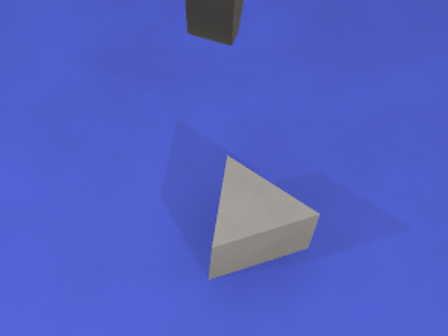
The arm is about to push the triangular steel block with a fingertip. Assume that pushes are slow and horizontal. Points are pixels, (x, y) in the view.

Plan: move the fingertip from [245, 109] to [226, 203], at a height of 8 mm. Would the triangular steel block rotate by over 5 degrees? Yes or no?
Yes
